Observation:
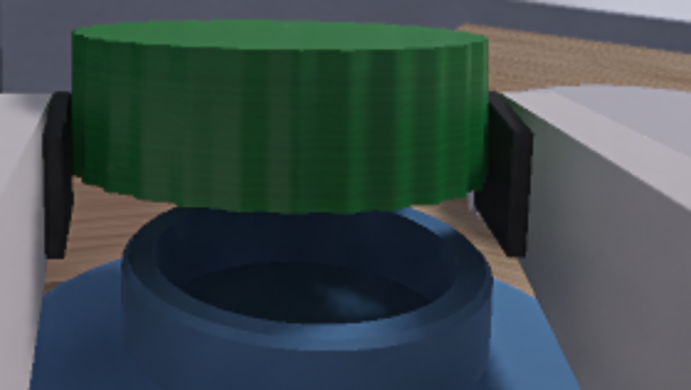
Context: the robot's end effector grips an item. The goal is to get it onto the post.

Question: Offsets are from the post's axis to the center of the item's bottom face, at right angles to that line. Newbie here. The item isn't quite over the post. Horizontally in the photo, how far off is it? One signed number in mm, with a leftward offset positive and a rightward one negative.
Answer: +3.9 mm
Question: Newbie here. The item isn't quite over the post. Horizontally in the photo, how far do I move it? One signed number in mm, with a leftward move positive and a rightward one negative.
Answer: -3.9 mm
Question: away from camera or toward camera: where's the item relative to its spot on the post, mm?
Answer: away from camera, 4.6 mm
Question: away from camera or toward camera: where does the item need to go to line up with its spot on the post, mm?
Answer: toward camera, 4.6 mm
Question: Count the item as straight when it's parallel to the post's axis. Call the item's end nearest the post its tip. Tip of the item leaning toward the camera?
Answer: Yes
